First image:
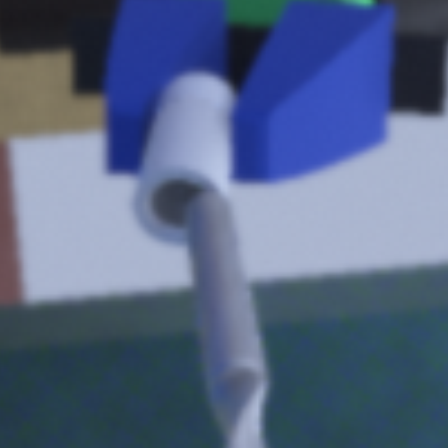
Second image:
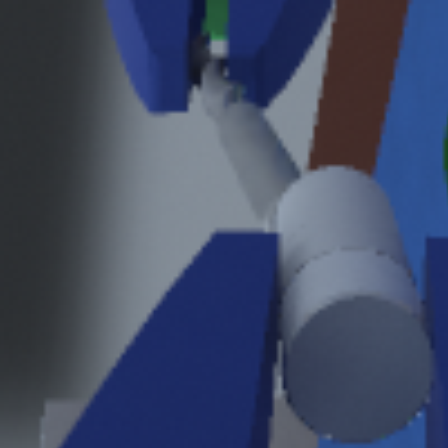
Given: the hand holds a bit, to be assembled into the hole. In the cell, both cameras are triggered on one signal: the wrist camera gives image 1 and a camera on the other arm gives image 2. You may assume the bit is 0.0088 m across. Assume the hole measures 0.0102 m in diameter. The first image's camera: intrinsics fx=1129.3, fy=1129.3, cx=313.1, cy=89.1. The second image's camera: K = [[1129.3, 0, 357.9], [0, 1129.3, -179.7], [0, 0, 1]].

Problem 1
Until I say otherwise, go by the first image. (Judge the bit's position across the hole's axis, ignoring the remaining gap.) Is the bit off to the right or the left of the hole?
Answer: It's off to the right.
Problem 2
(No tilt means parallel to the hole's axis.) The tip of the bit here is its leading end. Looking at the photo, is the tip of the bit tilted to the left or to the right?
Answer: To the left.
